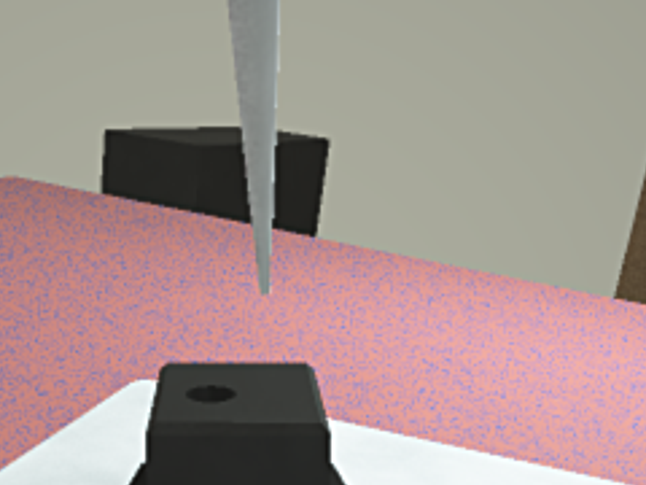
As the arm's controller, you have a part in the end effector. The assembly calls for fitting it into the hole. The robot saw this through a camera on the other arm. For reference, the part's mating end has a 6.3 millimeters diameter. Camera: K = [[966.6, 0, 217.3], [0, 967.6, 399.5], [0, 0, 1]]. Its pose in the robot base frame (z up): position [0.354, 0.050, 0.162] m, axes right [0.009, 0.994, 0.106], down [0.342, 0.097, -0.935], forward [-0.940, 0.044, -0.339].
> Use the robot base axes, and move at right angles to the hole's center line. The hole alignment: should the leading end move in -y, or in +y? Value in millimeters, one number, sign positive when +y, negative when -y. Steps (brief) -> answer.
Move right ≈ -6.9 mm, along [0.03, 0.99, 0.11]
Move away from the camera ≈ 6.7 mm, along [-1.00, 0.03, -0.01]
y: -6.9 × 0.99 + 6.7 × 0.03 = -6.6 mm
Answer: -6.6
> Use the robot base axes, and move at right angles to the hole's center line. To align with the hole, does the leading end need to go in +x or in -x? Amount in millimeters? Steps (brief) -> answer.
Move right ≈ -6.9 mm, along [0.03, 0.99, 0.11]
Move away from the camera ≈ 6.7 mm, along [-1.00, 0.03, -0.01]
x: -6.9 × 0.03 + 6.7 × -1.0 = -6.9 mm
Answer: -x, 6.9 mm
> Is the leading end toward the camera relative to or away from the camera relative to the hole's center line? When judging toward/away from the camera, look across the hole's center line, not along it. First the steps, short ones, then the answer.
Leading end at (264, 293), hole at (210, 394)
Gap along the axis ≈ 15.5 mm
Pushed straight in, it lands at (263, 411)
Its miss has a component of 16.9 px toward the camera
Scale that way ≈ 2.53 px/mm
Offset = 16.9 / 2.53 = 6.7 mm
Answer: toward
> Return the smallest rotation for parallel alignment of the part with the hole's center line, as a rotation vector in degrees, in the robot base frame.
[-3, -3, 0]
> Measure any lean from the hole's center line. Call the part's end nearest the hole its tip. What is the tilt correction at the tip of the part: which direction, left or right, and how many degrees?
Left, 3°
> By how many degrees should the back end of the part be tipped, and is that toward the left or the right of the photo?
3°, toward the right.
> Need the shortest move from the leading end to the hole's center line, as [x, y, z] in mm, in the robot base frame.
[-6.9, -6.7, -0.8]
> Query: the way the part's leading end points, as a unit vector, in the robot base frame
[-0.04, 0.16, -0.99]
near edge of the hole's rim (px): (210, 402)
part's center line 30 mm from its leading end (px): (255, 34)
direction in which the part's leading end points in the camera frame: [0.05, 0.92, 0.38]
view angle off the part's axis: 74°
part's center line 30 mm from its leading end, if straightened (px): (268, 33)
